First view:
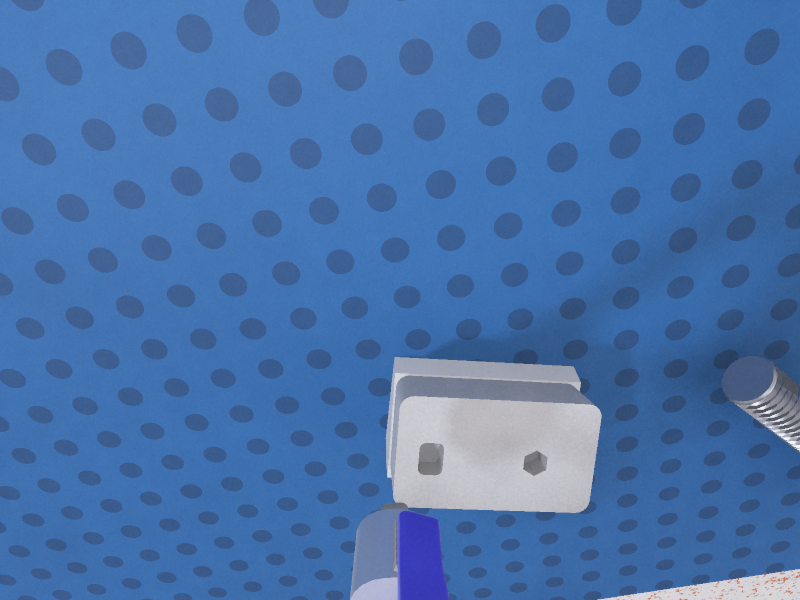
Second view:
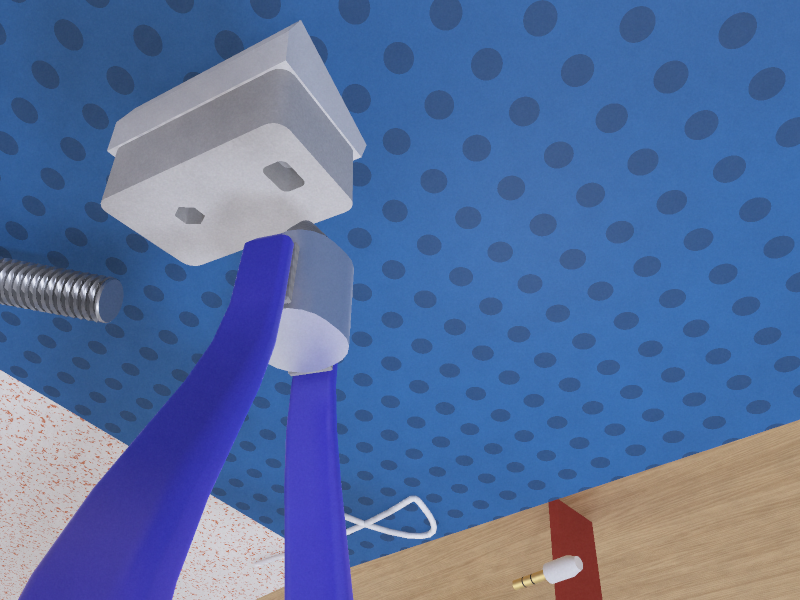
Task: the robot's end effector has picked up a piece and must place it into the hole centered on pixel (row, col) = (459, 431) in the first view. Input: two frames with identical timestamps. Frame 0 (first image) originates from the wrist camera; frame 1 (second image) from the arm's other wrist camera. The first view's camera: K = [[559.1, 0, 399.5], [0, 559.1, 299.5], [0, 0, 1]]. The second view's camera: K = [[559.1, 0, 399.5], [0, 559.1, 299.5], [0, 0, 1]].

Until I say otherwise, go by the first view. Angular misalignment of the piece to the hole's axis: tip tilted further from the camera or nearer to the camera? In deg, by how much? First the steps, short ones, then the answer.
Tip at x=395, y=517
20 mm back along its center line: x=394, y=573
If it were straight, that would be at x=399, y=562
The difference has a component of 10.3 px further from the camera
At about 3.56 px/mm, that's 10.3 / 3.56 = 2.9 mm
Its back end leans asin(2.9 / 20) = 8° that way, so its tip points nearer to the camera
Answer: nearer, 8 deg
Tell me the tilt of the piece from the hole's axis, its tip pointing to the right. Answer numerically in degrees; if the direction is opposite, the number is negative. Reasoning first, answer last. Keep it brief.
Tip at x=395, y=517
20 mm back along its center line: x=394, y=573
If it were straight, that would be at x=399, y=562
The difference has a component of 7.0 px to the left
At about 3.99 px/mm, that's 7.0 / 3.99 = 1.8 mm
Its back end leans asin(1.8 / 20) = 5° that way, so its tip points to the right
Answer: 5
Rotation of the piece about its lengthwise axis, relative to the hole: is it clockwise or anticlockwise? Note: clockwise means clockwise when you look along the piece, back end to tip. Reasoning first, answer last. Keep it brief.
Across its tip, its midline runs from x=382, y=518 to x=408, y=517
Matched to the hole, that would run from x=382, y=516 to x=408, y=518
So it's rolled about 7° anticlockwise
Answer: anticlockwise
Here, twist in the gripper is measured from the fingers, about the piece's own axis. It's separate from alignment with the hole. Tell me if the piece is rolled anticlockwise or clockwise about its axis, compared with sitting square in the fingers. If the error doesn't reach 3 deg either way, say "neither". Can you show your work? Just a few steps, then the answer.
Across its tip, its midline runs from x=382, y=518 to x=408, y=517
Square in the fingers, that would run from x=382, y=514 to x=407, y=521
So it's rolled about 21° anticlockwise
Answer: anticlockwise
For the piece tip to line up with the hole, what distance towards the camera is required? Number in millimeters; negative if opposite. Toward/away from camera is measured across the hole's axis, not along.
0.7
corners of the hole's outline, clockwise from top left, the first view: x=420, y=442, x=444, y=443, x=441, y=475, x=417, y=474
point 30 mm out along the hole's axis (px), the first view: x=443, y=507
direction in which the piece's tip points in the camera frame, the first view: [0.00, -0.33, 0.94]
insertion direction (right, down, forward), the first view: [-0.06, -0.18, 0.98]
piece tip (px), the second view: x=310, y=237
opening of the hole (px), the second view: x=284, y=176
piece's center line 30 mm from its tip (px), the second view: x=296, y=334
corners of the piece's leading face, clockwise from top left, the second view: x=284, y=231, x=307, y=217, x=335, y=243, x=312, y=255
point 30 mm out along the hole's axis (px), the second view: x=275, y=262
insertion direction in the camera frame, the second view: [-0.03, -0.86, 0.51]
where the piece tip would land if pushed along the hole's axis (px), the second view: x=315, y=151
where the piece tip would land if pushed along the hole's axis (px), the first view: x=390, y=468
